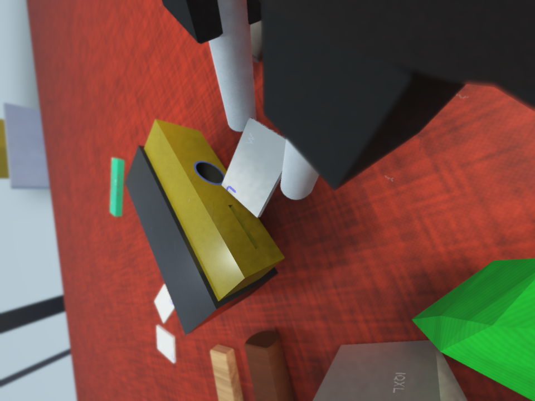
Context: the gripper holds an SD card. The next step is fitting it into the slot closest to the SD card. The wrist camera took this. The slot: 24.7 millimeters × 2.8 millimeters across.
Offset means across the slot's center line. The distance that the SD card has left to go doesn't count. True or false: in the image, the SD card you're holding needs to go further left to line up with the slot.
False
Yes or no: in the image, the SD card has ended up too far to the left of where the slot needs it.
Yes
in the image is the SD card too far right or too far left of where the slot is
too far left
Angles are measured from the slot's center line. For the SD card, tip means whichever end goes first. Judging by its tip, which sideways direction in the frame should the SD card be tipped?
Left
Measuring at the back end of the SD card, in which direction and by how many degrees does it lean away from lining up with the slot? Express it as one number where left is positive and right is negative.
+12°
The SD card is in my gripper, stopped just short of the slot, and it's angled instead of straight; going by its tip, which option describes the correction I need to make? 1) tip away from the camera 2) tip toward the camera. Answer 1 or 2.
1
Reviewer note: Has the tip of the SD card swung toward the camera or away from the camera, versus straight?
The tip has swung 6° toward the camera.
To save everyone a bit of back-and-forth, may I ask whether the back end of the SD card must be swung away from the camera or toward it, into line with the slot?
Toward
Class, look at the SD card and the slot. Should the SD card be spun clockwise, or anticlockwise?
clockwise
